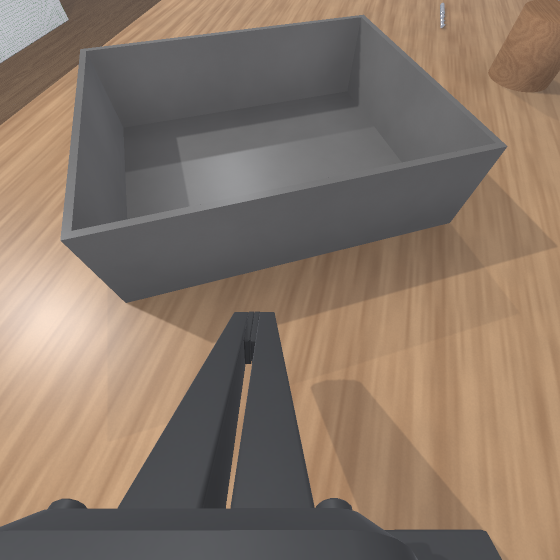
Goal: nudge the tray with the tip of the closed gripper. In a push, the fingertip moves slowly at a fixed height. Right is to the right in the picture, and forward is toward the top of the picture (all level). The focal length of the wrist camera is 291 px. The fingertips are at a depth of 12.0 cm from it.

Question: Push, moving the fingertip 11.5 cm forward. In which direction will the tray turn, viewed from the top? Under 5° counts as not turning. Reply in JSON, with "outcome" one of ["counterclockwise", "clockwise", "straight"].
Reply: {"outcome": "straight"}

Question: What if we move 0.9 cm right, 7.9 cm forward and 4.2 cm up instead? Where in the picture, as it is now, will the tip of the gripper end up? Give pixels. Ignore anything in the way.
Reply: [276, 110]

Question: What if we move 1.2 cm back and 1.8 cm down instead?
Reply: [256, 362]

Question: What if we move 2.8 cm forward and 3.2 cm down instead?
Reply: [261, 296]

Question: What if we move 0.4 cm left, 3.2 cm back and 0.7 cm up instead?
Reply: [237, 404]

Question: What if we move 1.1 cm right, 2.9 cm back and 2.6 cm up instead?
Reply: [283, 382]

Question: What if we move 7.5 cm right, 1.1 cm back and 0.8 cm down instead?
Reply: [435, 354]

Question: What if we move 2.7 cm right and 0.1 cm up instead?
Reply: [320, 321]
